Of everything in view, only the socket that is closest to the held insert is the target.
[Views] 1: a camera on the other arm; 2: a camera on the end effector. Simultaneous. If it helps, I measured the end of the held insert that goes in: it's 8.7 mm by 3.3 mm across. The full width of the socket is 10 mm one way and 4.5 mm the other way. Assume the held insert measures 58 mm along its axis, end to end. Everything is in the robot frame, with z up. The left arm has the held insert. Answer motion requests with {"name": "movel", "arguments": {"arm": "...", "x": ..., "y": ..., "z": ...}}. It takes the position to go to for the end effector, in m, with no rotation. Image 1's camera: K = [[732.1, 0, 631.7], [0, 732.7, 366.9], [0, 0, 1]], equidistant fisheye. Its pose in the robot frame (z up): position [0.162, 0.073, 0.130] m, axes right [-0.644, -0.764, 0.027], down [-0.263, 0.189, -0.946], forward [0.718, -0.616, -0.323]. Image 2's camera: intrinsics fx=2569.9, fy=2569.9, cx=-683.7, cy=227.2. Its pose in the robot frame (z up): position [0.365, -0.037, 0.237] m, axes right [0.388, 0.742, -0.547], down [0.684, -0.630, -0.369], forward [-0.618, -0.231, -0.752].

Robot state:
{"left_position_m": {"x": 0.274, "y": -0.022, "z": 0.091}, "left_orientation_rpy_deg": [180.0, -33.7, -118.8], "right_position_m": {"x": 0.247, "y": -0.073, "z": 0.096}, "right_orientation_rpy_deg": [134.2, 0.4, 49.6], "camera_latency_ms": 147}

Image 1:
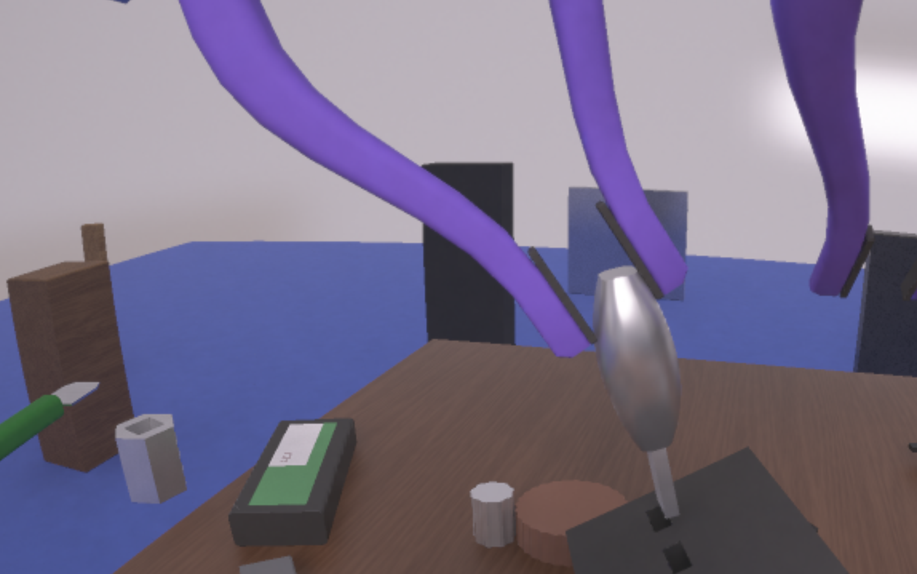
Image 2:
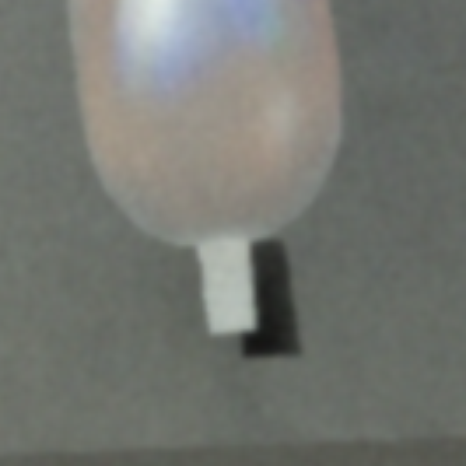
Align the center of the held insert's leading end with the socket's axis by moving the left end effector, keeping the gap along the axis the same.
{"name": "movel", "arguments": {"arm": "left", "x": 0.276, "y": -0.020, "z": 0.090}}
